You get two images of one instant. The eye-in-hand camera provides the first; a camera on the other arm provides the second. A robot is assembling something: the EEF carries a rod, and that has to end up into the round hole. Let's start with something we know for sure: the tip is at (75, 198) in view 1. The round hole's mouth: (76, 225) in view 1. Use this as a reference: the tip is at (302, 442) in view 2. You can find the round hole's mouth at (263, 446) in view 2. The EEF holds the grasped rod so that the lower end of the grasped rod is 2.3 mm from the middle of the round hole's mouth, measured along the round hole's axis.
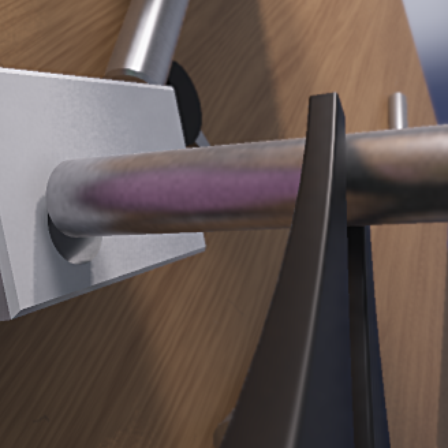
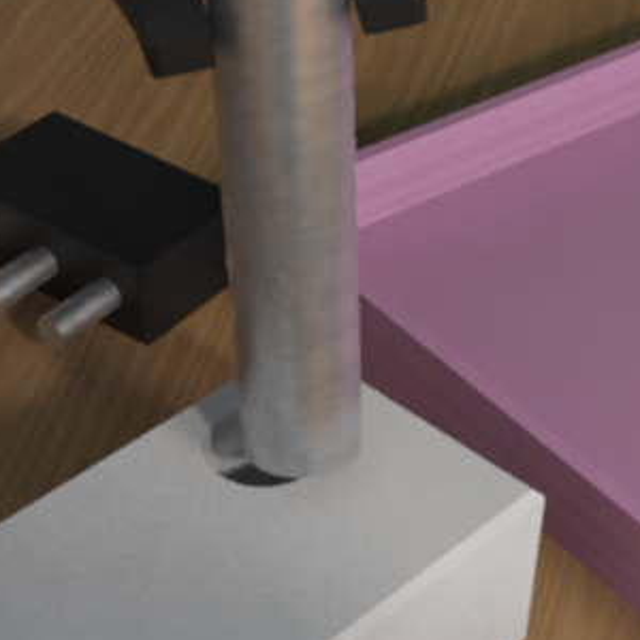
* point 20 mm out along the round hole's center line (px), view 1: (175, 206)
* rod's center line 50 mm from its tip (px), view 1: (351, 179)
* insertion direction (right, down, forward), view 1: [-0.94, 0.17, 0.30]
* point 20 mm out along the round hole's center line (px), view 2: (258, 299)
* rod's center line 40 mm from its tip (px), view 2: (283, 90)
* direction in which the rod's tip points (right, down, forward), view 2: [0.01, 0.73, 0.68]
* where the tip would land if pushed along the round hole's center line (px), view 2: (302, 458)
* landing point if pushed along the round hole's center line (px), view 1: (64, 200)

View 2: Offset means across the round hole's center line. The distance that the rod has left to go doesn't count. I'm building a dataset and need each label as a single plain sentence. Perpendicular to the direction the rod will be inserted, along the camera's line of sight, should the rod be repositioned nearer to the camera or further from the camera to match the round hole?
It should be repositioned further from the camera.

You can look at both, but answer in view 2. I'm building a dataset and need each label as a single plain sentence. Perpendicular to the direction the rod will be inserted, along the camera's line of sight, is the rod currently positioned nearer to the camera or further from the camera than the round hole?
It is positioned nearer to the camera.

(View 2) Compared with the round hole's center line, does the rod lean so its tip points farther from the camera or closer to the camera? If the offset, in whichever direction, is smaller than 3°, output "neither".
closer

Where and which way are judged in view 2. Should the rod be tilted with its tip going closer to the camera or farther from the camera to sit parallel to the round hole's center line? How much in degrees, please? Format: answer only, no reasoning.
farther, 7°

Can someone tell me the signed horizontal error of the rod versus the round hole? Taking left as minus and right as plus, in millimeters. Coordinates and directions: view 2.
+4.4 mm

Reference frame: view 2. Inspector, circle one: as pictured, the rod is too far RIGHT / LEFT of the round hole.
Right

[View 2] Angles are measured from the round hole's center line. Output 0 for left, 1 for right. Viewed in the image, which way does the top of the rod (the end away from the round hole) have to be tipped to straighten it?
1

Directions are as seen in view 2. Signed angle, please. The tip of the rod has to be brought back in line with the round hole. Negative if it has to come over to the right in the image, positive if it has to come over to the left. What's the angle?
2°

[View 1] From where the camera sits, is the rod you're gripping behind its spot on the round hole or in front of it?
In front

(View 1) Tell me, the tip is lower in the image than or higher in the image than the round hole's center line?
higher

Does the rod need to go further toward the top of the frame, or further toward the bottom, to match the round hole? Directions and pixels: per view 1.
Further toward the bottom
